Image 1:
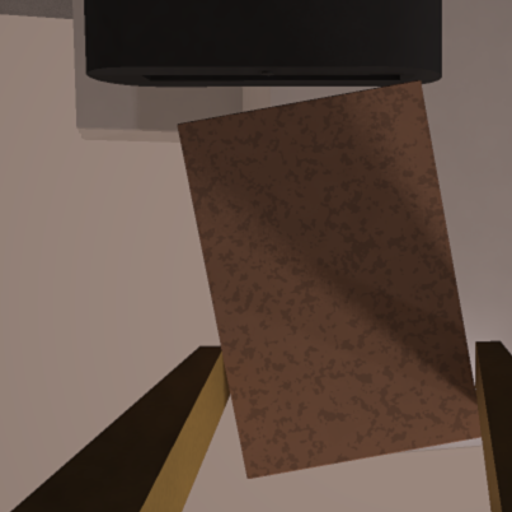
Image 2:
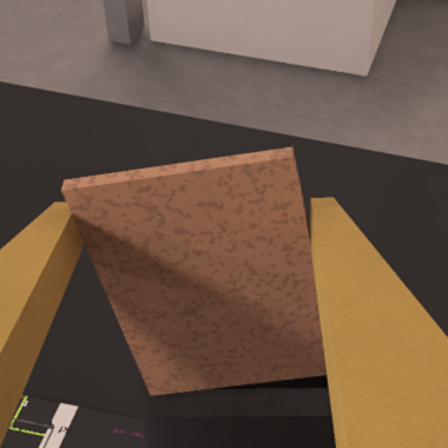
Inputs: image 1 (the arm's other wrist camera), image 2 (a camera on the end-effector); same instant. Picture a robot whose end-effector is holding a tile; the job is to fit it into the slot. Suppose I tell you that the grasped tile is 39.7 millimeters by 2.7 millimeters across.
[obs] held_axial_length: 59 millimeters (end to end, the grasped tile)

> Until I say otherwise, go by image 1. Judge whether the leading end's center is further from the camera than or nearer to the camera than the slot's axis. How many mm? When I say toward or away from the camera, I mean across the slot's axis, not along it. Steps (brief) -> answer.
Image 1: leading end at [299, 102], slot at [273, 77]
Image 2: leading end at [242, 380], slot at [265, 379]
Let g be the gap along the axis, d the offset away from image 1's camera, and s the offset to the right in image 1
s ≈ 4.2 mm
In image 1 it looks 3.8 mm out along the axis: 0.98 g + 0.17 d = 3.8
In image 2 it looks -0.2 mm out along the axis: 0.59 g + 0.8 d + 0.11 s = -0.2
Solving: g = 4.6 mm, d = -4.2 mm
Answer: nearer, 4.2 mm

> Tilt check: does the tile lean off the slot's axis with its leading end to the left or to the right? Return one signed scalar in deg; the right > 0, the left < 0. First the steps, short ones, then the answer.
Leading end at [299, 102]
50 mm back along its center line: [356, 404]
If it were straight, that would be at [304, 409]
The difference has a component of 52.1 px to the right
At about 6.07 px/mm, that's 52.1 / 6.07 = 8.6 mm
Its tail end leans asin(8.6 / 50) = 10° that way, so its leading end points to the left
Answer: -10

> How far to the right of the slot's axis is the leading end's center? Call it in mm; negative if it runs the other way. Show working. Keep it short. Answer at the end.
Leading end at [299, 102], slot at [273, 77]
Gap along the axis ≈ 4.6 mm
Pushed straight in, it lands at [299, 73]
Its miss has a component of 26.2 px to the right
Scale that way ≈ 6.21 px/mm
Offset = 26.2 / 6.21 = 4.2 mm
Answer: 4.2
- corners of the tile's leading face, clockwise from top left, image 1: [176, 123], [420, 79], [420, 82], [181, 125]
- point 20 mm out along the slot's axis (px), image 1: [275, 199]
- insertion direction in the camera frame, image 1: [0.00, -1.00, -0.07]
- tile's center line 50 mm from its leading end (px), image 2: [188, 206]
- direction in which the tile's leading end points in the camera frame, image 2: [0.17, 0.77, 0.62]
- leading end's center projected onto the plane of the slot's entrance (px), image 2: [242, 393]
